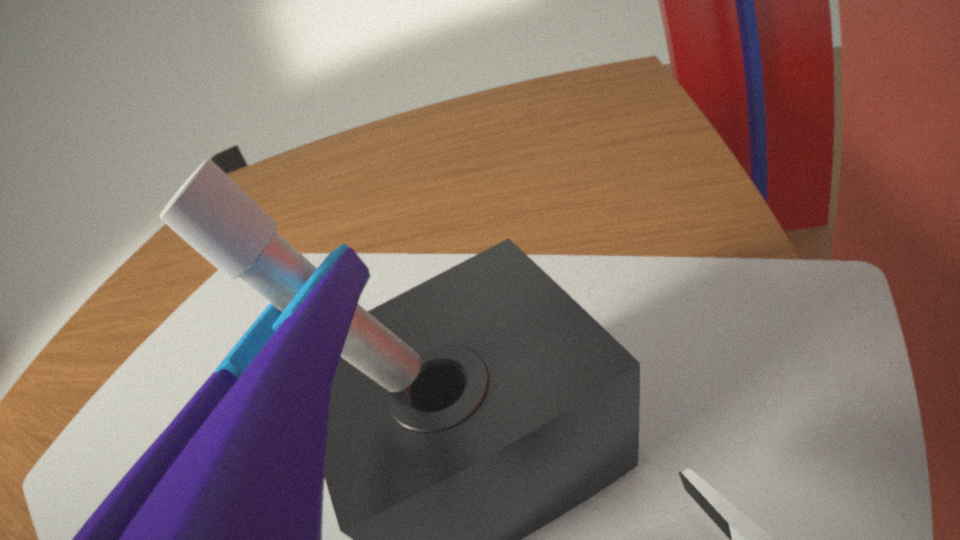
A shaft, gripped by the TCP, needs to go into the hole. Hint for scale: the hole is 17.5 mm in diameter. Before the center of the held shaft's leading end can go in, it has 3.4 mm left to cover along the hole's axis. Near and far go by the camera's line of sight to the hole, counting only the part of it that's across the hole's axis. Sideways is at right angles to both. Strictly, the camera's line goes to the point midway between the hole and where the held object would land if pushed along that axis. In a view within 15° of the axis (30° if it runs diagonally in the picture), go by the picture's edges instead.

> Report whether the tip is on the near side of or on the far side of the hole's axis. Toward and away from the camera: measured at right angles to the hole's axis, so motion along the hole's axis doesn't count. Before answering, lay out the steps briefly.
Tip at (405, 373), hole at (435, 384)
Gap along the axis ≈ 3.4 mm
Pushed straight in, it lands at (409, 380)
Its miss has a component of 16.9 px to the far side
Scale that way ≈ 2.46 px/mm
Offset = 16.9 / 2.46 = 6.9 mm
Answer: Far side
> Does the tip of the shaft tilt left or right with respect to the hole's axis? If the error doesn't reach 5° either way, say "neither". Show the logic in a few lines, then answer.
Tip at (405, 373)
50 mm back along its center line: (278, 271)
If it were straight, that would be at (330, 243)
The difference has a component of 61.7 px left
At about 4.09 px/mm, that's 61.7 / 4.09 = 15.1 mm
Its rear end leans asin(15.1 / 50) = 18° that way, so its tip points right
Answer: Right
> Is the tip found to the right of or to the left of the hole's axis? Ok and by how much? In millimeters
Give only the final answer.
Left, 6.2 mm
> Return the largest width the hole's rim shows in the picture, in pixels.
59 px
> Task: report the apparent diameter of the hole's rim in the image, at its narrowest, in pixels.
44 px
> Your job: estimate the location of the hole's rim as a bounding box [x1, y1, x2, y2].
[408, 361, 464, 409]
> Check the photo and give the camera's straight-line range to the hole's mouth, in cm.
14.0 cm
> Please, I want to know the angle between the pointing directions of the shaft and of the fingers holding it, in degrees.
73°
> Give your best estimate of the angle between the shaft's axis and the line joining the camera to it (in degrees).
53°
